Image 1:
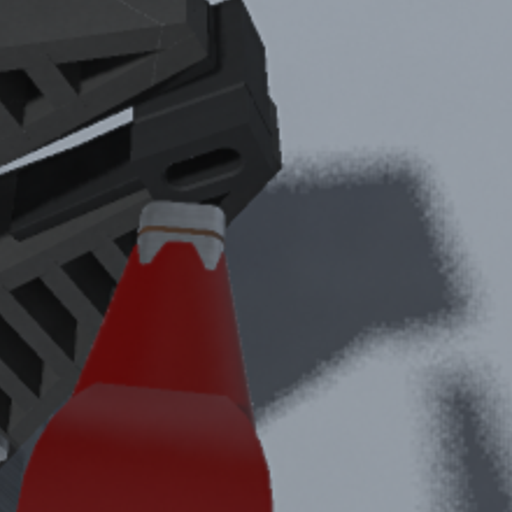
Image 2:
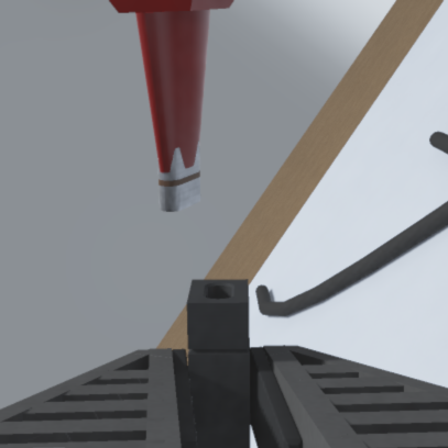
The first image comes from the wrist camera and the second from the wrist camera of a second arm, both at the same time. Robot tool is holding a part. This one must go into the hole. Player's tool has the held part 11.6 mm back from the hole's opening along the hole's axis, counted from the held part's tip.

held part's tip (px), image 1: (183, 213)
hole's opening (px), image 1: (202, 169)
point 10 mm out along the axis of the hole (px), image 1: (203, 236)
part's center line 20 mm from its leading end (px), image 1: (164, 381)
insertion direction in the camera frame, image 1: [0.08, -0.68, 0.73]
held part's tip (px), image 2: (180, 205)
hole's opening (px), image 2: (219, 290)
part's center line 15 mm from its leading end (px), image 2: (177, 89)
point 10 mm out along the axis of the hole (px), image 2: (217, 216)
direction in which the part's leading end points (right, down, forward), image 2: [0.04, 0.95, 0.30]
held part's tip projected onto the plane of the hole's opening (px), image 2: (182, 290)
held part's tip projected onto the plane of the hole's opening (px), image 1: (184, 136)
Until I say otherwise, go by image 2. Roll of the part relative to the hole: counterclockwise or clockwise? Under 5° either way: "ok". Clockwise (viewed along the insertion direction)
clockwise
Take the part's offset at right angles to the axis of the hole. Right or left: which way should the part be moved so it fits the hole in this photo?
right
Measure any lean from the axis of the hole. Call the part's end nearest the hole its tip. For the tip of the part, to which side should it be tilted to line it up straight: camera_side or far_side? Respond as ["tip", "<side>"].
["tip", "camera_side"]
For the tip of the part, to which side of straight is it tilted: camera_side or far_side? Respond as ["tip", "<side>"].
["tip", "far_side"]
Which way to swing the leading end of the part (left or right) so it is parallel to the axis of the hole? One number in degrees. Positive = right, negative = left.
-0.2
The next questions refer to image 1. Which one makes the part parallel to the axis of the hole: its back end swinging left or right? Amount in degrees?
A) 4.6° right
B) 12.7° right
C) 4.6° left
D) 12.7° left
A
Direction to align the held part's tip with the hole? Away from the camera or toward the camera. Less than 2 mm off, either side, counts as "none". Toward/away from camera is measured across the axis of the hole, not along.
away
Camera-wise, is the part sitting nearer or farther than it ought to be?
nearer
